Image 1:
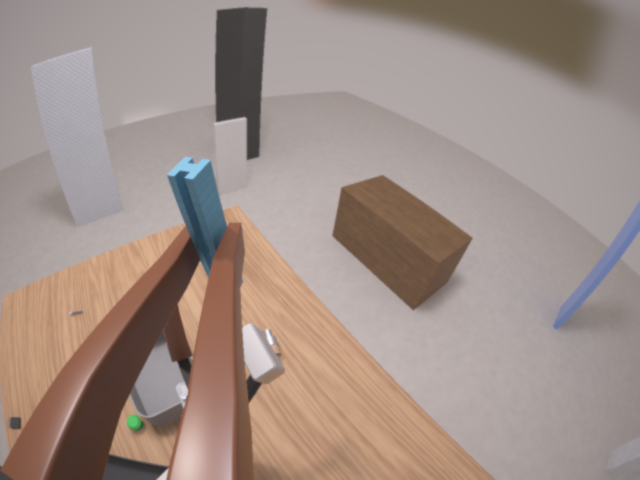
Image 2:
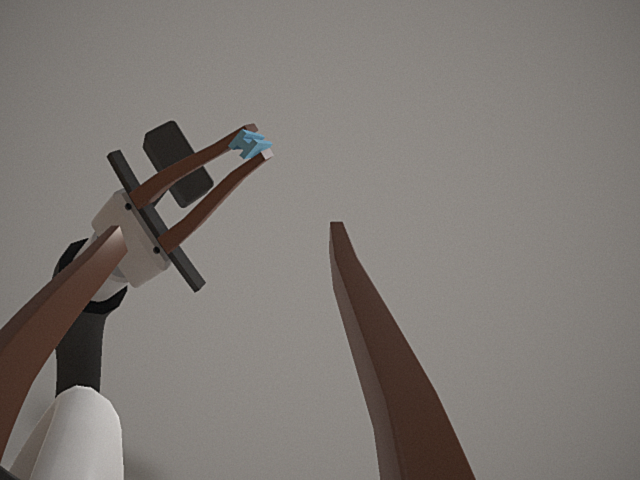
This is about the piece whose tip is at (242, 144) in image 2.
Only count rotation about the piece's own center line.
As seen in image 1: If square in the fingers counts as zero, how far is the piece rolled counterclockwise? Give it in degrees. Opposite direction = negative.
-17
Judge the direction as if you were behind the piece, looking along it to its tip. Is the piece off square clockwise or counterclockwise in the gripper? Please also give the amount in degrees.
clockwise, 17°
